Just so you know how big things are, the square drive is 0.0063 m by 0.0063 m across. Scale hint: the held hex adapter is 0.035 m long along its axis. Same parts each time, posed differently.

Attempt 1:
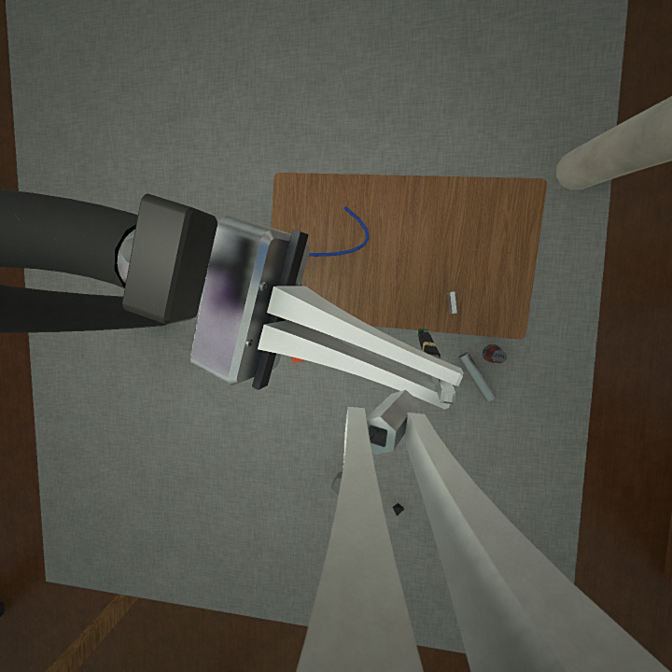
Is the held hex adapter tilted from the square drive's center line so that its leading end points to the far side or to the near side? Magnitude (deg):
5° to the far side

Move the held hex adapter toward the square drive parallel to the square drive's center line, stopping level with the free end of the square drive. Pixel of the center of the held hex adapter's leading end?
(403, 398)

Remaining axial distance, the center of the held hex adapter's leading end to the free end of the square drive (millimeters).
8.1 mm

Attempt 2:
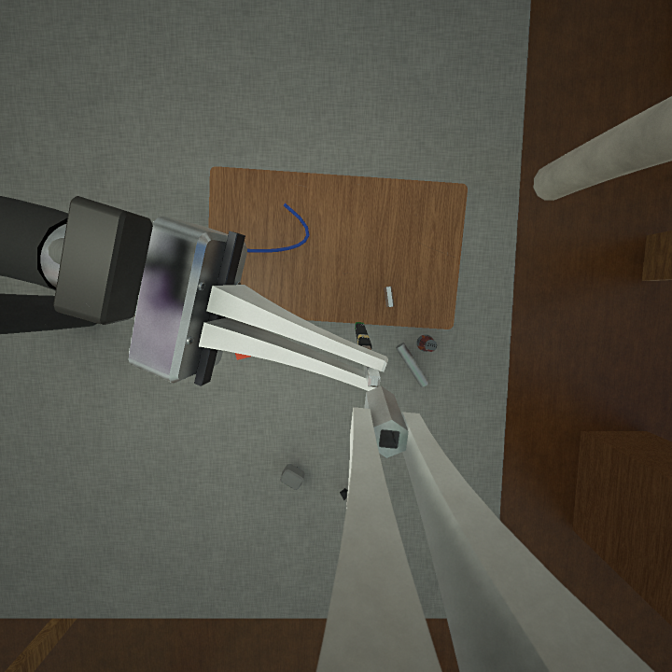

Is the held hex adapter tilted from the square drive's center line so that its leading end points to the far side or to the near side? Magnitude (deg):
0°

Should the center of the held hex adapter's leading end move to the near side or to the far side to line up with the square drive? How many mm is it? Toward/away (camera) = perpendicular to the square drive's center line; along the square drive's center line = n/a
0.0 mm

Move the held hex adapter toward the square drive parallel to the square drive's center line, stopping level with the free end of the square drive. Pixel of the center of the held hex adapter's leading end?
(374, 382)

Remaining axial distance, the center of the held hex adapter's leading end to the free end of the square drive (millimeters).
25.6 mm

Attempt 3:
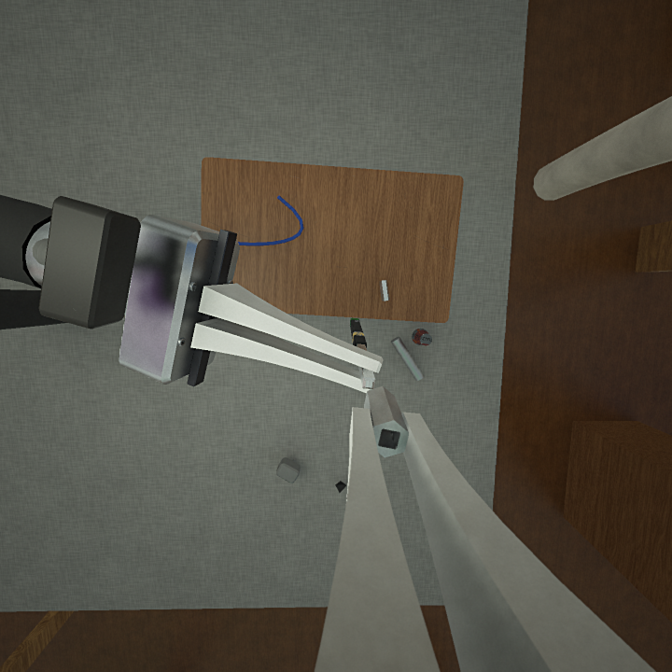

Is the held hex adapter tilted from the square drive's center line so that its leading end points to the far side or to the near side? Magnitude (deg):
2° to the far side

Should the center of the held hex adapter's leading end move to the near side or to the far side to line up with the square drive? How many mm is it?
0.5 mm to the far side

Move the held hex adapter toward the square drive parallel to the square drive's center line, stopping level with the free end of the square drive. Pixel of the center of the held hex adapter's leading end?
(373, 382)

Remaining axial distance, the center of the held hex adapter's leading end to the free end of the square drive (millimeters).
24.0 mm
